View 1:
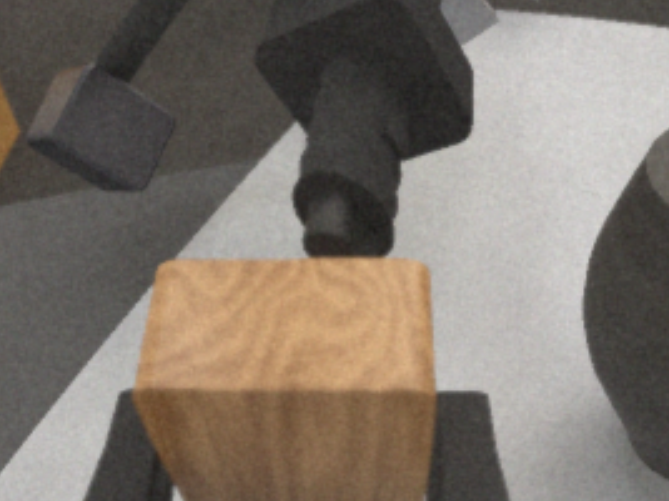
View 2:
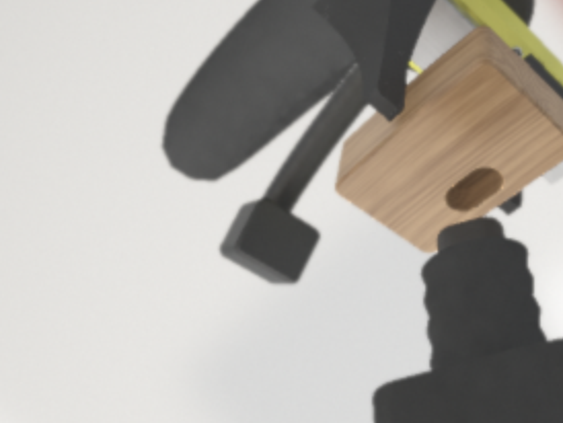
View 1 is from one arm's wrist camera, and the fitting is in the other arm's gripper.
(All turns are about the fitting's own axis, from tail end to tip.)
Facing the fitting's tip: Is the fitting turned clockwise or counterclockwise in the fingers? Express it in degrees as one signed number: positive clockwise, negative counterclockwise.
9
